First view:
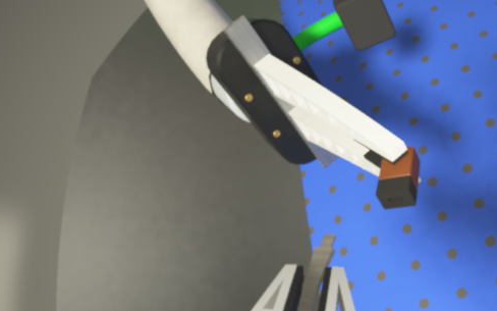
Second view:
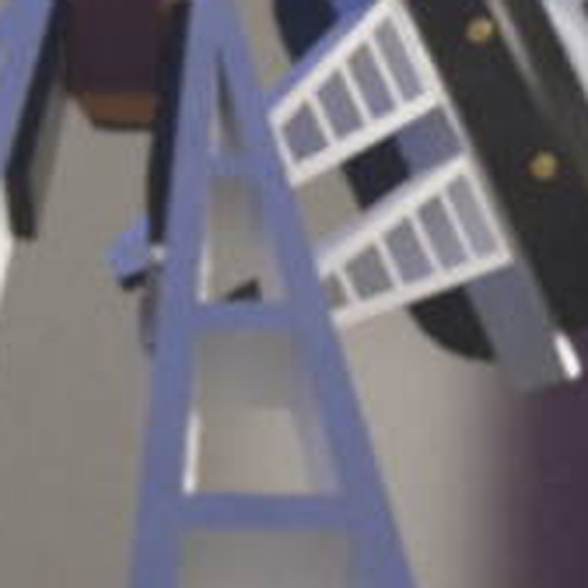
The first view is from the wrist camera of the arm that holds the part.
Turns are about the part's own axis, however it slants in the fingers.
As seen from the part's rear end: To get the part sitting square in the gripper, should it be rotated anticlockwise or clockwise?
clockwise
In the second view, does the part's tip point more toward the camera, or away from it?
toward
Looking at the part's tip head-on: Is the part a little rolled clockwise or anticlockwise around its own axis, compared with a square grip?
clockwise
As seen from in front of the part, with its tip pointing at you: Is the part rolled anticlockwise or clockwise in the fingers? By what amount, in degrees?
26 degrees clockwise
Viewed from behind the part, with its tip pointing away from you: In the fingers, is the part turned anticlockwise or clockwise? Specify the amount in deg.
26 degrees anticlockwise
